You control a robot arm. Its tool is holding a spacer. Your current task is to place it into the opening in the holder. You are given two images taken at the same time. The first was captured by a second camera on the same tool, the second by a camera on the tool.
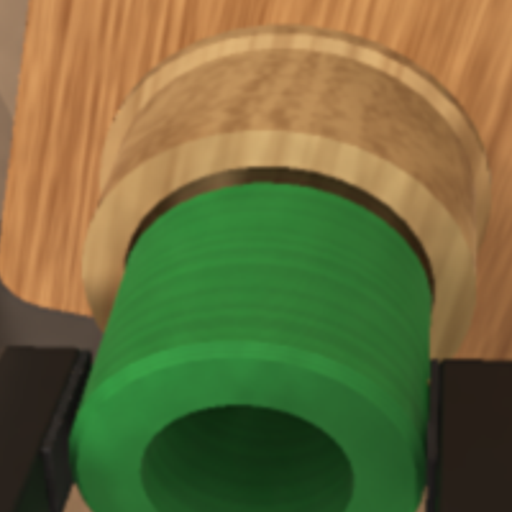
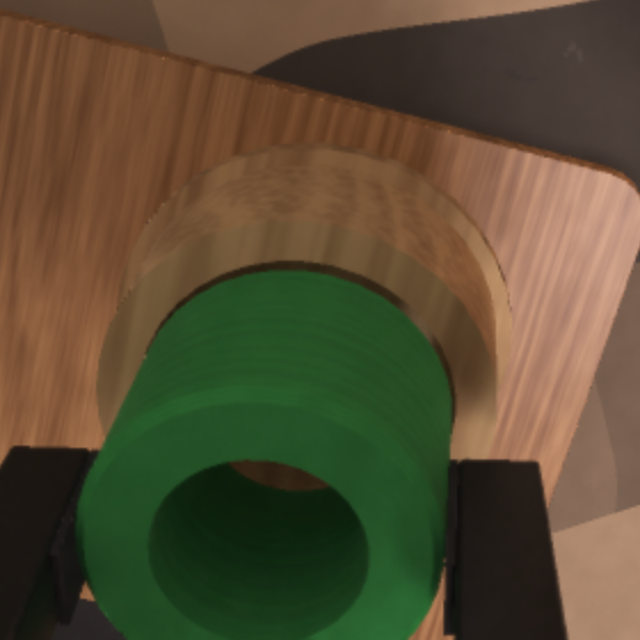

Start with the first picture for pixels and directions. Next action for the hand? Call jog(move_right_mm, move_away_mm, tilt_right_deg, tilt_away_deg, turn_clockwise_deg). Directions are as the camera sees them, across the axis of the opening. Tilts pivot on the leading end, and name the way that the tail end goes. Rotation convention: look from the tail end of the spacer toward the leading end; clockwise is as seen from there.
jog(-0.1, -0.4, 0, 0, 0)
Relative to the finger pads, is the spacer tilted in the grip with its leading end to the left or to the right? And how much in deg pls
0 degrees
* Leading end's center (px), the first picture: (277, 304)
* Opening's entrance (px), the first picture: (280, 289)
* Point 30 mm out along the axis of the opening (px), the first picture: (239, 509)
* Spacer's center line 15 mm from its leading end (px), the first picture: (260, 406)
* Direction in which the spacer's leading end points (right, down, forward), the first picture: [0.00, -0.50, 0.86]
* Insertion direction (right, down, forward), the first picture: [0.01, -0.51, 0.86]
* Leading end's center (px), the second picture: (294, 411)
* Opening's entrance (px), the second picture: (297, 404)
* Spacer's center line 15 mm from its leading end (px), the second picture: (274, 494)
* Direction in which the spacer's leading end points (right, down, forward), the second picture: [0.01, -0.33, 0.95]
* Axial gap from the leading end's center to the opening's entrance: 2 mm
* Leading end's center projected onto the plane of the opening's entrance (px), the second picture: (297, 401)
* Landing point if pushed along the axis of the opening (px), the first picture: (280, 291)
